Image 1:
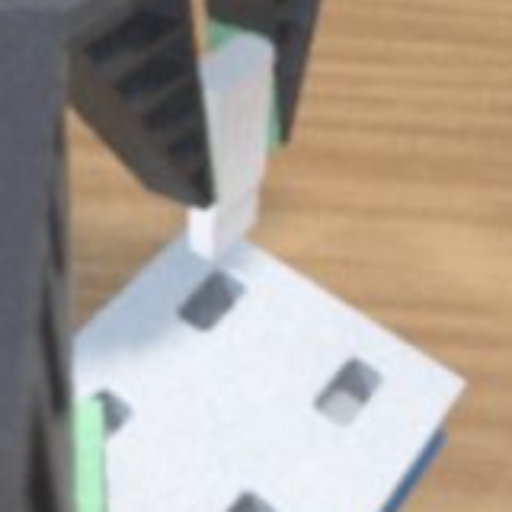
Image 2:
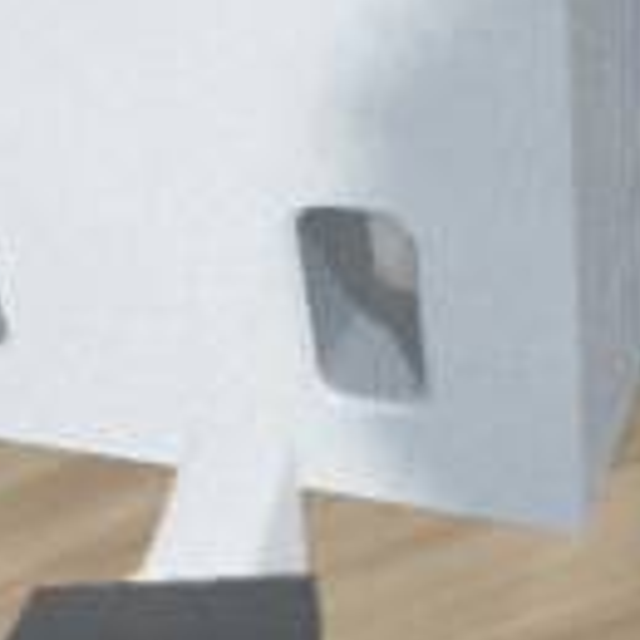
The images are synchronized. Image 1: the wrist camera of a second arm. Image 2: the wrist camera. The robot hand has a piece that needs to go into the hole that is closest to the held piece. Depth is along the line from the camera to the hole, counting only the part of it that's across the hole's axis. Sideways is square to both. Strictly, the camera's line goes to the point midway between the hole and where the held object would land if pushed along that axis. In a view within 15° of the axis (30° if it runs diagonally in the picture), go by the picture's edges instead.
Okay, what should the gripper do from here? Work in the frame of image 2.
Tilt the piece's rear end 7° left and 5° farther from the camera, pivoting on its tip. Turn it 4° counterclockwise, as seen from its rear end. Shift the piece 2.0 mm farther from the camera. Then guide it straight in.
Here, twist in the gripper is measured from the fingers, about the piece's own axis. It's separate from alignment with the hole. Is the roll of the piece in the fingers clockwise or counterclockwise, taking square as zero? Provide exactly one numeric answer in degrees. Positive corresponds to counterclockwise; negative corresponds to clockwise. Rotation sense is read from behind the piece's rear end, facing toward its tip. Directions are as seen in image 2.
0
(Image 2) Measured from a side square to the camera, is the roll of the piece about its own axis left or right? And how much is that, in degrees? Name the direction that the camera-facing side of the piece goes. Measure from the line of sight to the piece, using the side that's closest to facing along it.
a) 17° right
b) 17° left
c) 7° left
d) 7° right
b
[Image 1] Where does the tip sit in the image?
[223, 234]
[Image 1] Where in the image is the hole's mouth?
[213, 298]
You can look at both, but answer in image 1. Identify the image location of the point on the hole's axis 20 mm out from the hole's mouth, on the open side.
[228, 244]
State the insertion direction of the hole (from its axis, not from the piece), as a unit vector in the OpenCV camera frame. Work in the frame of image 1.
[-0.15, 0.67, 0.73]
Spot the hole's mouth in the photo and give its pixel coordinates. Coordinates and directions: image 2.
[358, 314]
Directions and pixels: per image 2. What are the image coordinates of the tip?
[254, 516]
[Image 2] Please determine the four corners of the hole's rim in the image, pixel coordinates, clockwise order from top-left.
[287, 208], [405, 222], [426, 415], [317, 398]
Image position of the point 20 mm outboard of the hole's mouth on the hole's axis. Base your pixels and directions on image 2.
[264, 489]
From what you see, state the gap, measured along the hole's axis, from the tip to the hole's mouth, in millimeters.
24.2 mm
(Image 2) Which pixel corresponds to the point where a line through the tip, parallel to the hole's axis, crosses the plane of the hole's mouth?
[370, 299]
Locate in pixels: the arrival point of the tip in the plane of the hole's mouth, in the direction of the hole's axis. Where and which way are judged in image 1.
[205, 299]
